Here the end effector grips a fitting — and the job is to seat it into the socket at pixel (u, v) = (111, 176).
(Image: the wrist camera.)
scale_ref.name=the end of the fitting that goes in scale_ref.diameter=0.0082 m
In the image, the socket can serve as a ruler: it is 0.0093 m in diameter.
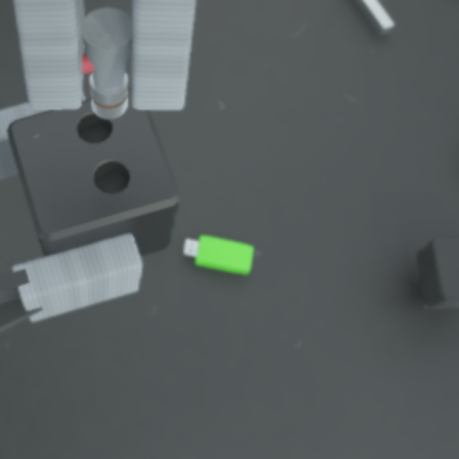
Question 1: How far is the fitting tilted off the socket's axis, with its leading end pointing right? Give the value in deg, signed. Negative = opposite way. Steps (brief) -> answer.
Leading end at (109, 104)
20 mm back along its center line: (108, 55)
If it were straight, that would be at (108, 55)
The difference has a component of 0.0 px right
At about 4.91 px/mm, that's 0.0 / 4.91 = 0.0 mm
Its tail end leans asin(0.0 / 20) = 0° that way
Final answer: 0
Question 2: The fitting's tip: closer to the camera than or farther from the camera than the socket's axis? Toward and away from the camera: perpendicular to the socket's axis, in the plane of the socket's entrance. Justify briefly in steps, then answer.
Leading end at (109, 104), socket at (111, 176)
Gap along the axis ≈ 24.6 mm
Pushed straight in, it lands at (110, 152)
Its miss has a component of 24.4 px farther from the camera
Scale that way ≈ 3.43 px/mm
Offset = 24.4 / 3.43 = 7.1 mm
Final answer: farther
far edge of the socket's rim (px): (111, 160)
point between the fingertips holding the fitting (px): (107, 66)
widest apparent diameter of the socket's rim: 36 px
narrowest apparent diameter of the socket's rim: 32 px
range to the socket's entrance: 17.9 cm
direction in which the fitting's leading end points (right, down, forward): [0.01, 0.21, 0.98]
